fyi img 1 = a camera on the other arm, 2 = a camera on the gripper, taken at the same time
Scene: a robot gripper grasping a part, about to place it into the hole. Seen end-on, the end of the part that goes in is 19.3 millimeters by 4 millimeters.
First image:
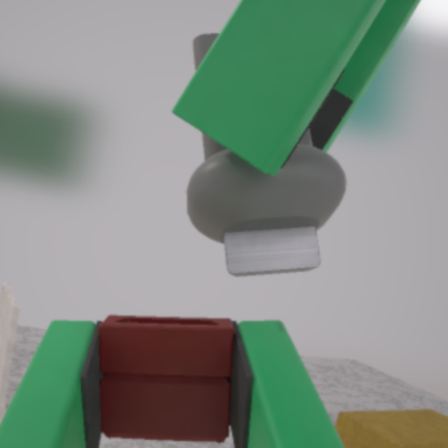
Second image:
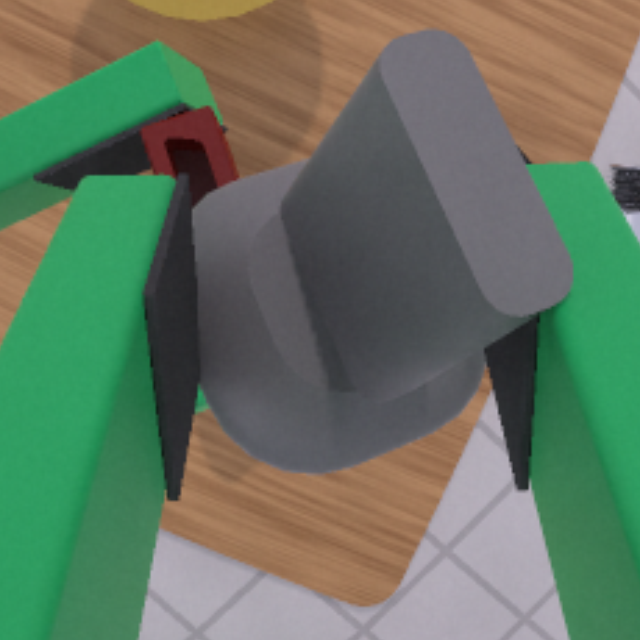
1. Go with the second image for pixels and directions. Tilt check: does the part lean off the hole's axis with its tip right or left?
left

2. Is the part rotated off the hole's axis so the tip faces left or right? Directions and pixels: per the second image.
left

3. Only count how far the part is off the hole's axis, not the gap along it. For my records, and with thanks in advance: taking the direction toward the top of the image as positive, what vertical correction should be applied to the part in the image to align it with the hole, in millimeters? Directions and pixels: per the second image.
+18.0 mm

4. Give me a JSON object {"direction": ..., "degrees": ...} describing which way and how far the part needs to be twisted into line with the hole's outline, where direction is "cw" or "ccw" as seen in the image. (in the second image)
{"direction": "cw", "degrees": 2.6}

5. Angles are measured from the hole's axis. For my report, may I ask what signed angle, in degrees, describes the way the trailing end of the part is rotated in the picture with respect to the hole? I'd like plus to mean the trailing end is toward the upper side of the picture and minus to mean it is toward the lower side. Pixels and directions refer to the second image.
+11.9°

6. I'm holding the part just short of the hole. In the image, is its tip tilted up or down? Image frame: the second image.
Down
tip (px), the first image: (273, 271)
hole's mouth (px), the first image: (167, 321)
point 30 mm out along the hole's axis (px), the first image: (169, 166)
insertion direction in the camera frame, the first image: [-0.01, 1.00, 0.05]
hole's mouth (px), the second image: (204, 205)
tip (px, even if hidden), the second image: (293, 343)
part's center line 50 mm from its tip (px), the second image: (445, 198)
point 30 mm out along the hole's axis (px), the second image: (172, 163)
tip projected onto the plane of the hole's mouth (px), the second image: (296, 345)
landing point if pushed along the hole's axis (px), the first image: (271, 318)

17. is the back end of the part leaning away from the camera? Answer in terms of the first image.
yes

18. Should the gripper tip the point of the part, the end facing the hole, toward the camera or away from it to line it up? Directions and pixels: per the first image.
Away from it
